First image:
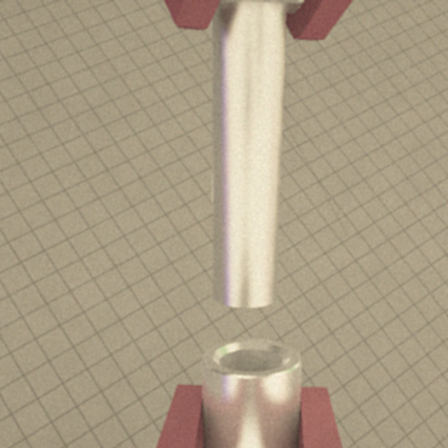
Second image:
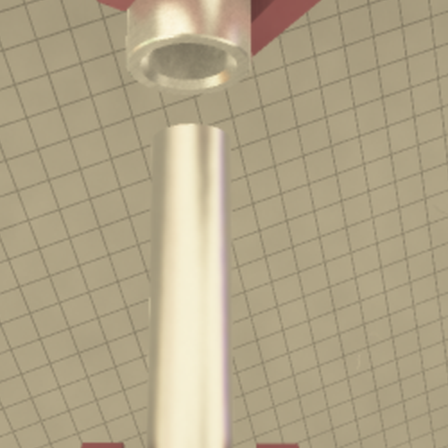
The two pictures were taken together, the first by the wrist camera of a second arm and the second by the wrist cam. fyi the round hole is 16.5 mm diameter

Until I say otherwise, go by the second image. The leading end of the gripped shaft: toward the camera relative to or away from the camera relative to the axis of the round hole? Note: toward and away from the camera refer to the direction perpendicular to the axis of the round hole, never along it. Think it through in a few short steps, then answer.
The second image: leading end at [191, 141], round hole at [188, 67]
The first image: leading end at [245, 296], round hole at [251, 355]
Let g be the gap along the axis, d the offset away from the second image's camera, and s the offset to the right in the second image
s ≈ 0.8 mm
In the second image it looks 14.2 mm out along the axis: 0.89 g + 0.46 d = 14.2
In the first image it looks -1.7 mm across the axis (right is positive): -0.56 d - 0.83 s = -1.7
Solving: g = 15.0 mm, d = 1.8 mm
Answer: away
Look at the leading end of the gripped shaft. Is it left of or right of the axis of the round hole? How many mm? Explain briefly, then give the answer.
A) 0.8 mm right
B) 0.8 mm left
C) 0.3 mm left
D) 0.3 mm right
Leading end at [191, 141], round hole at [188, 67]
Gap along the axis ≈ 15.1 mm
Pushed straight in, it lands at [192, 72]
Its miss has a component of 3.8 px right
Scale that way ≈ 4.97 px/mm
Offset = 3.8 / 4.97 = 0.8 mm
Answer: A
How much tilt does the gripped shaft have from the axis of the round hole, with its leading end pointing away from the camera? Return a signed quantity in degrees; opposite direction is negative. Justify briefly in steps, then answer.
If it were straight, the gripped shaft would be seen about 67° from end-on
It's seen about 65° from end-on
Its tail end leans 67 - 65 = 2° toward the camera, so its leading end points away from the camera
Answer: 2
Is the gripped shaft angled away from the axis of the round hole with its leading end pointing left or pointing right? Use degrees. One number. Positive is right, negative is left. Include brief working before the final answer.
Leading end at [191, 141]
50 mm back along its center line: [190, 393]
If it were straight, that would be at [188, 394]
The difference has a component of 1.9 px right
At about 5.44 px/mm, that's 1.9 / 5.44 = 0.3 mm
Its tail end leans asin(0.3 / 50) = 0° that way
Answer: 0
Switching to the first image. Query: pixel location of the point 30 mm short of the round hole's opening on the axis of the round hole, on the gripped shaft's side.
[251, 237]
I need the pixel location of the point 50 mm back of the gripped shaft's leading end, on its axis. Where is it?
[248, 80]
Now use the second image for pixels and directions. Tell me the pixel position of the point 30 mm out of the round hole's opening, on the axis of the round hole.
[186, 210]
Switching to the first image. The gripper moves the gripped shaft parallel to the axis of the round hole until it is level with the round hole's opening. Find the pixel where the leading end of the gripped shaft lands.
[245, 354]
